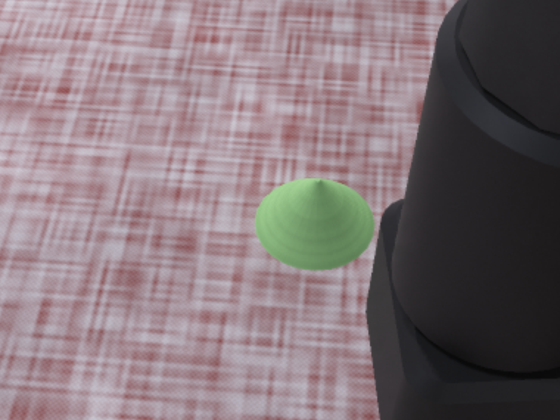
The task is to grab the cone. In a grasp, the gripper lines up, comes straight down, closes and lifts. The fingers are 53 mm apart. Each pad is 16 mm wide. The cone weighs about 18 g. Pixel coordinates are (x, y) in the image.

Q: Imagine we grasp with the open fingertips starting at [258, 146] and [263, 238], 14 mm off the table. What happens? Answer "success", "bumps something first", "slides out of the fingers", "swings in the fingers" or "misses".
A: misses
